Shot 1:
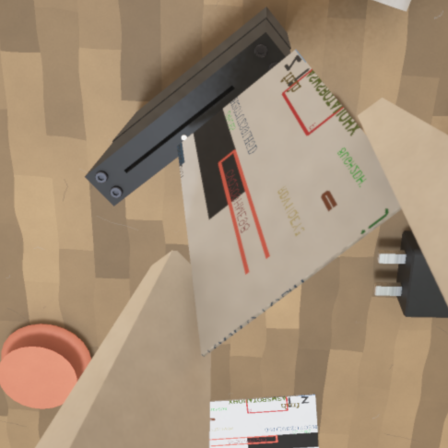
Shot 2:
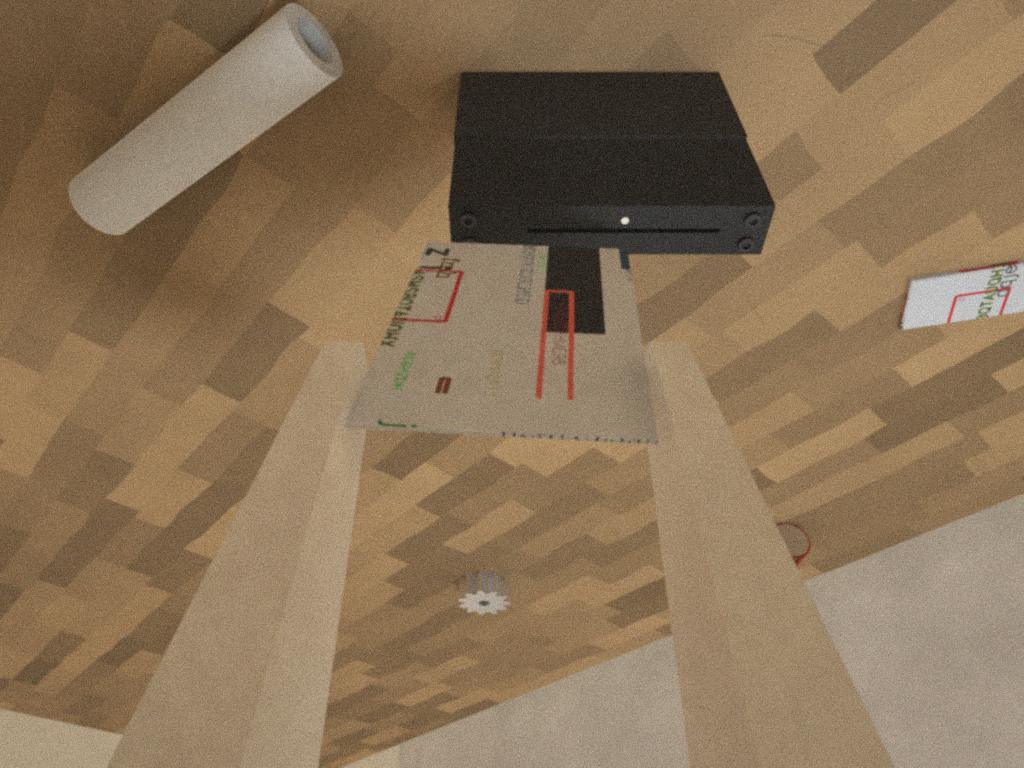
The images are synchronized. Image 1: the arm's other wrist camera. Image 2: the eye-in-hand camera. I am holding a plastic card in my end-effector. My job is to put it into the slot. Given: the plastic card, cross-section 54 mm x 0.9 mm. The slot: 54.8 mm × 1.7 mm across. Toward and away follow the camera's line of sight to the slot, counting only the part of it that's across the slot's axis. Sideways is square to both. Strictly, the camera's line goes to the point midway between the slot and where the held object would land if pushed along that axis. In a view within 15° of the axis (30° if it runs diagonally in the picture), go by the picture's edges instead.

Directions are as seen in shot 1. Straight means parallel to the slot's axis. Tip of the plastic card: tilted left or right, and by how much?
Left by 15°
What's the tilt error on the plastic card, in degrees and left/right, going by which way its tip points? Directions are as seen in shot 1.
15° left
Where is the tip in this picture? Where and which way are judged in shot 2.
[527, 246]
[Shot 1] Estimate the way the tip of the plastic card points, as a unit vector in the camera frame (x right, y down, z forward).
[-0.22, -0.43, 0.87]
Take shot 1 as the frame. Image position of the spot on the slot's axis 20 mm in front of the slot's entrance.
[167, 150]
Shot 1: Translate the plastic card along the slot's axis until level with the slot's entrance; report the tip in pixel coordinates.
[237, 91]
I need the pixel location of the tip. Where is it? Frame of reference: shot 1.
[236, 99]
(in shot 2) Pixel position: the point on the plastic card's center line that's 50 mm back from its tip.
[513, 334]
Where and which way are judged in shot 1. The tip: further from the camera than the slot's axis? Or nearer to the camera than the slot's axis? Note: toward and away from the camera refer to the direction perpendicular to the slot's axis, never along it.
Nearer
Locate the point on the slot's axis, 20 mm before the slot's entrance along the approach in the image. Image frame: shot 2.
[631, 275]
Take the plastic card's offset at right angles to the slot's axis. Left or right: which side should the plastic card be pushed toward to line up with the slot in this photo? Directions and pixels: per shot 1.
left
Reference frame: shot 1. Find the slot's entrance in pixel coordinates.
[177, 130]
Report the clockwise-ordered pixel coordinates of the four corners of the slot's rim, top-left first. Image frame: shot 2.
[529, 228], [718, 228], [716, 233], [529, 233]
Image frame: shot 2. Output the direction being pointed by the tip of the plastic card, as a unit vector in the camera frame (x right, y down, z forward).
[0.07, -0.53, 0.84]
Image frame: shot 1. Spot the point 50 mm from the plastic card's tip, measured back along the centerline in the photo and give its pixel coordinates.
[267, 178]
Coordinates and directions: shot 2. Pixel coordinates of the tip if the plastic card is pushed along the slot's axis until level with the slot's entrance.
[526, 224]
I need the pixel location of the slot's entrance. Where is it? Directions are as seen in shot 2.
[623, 230]
